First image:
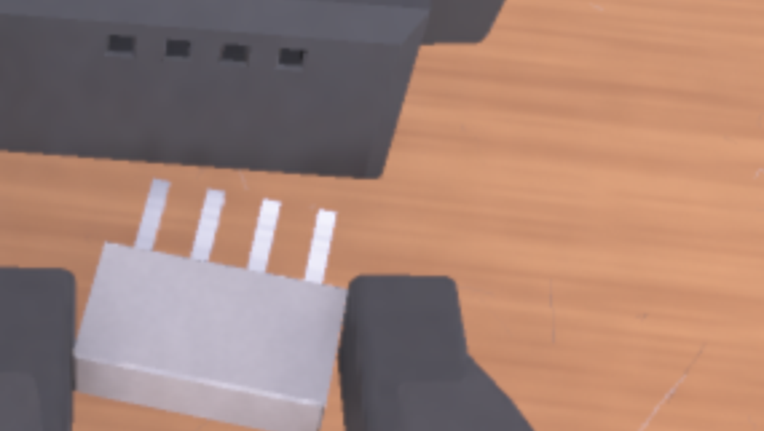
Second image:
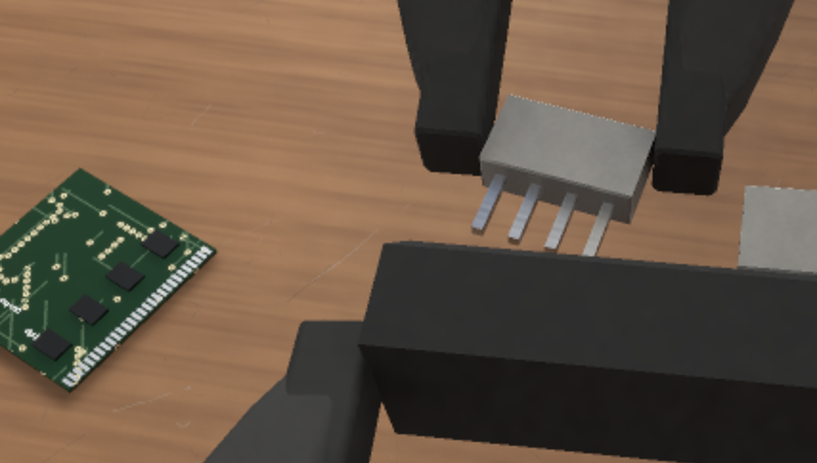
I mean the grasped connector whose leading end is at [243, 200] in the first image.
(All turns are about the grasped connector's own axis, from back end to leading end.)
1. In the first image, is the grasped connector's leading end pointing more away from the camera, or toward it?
away

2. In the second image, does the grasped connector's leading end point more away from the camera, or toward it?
toward
